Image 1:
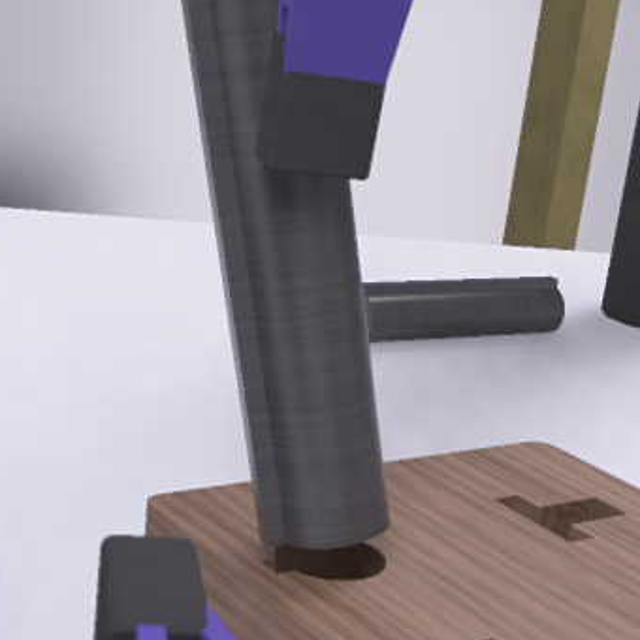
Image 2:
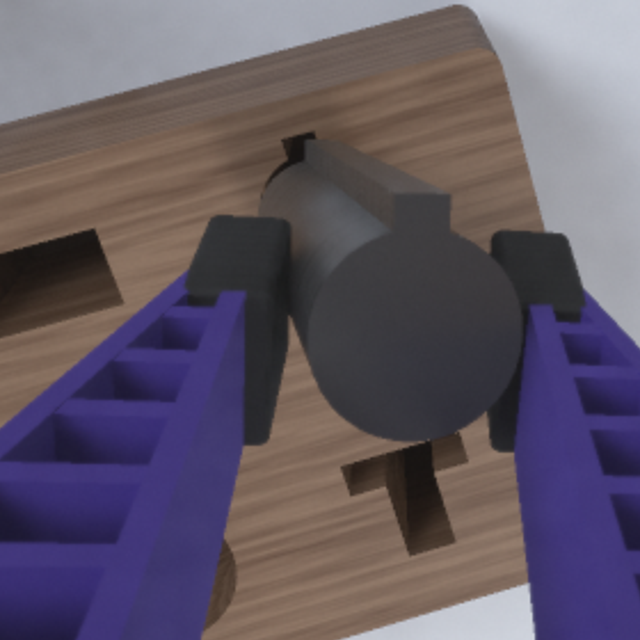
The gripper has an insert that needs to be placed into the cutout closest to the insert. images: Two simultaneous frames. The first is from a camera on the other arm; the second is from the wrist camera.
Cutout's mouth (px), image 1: (330, 556)
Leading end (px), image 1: (334, 528)
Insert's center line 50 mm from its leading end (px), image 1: (297, 242)
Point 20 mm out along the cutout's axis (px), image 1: (344, 449)
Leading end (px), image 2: (319, 219)
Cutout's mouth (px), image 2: (321, 208)
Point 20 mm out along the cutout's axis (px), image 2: (316, 249)
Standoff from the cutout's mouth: 5 mm
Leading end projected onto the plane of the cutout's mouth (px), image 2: (320, 208)
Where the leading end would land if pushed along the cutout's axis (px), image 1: (330, 556)

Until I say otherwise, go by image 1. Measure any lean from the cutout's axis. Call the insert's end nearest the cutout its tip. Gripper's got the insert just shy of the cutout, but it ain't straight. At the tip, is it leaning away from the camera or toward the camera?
Toward

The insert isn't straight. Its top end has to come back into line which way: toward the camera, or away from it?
toward

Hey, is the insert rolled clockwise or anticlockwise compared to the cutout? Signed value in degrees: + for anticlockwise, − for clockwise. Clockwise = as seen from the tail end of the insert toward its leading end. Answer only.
-19

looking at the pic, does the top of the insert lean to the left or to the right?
left

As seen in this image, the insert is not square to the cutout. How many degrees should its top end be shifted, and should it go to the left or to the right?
14 degrees, to the right

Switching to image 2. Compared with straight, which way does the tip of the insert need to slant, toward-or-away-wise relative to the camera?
Toward the camera
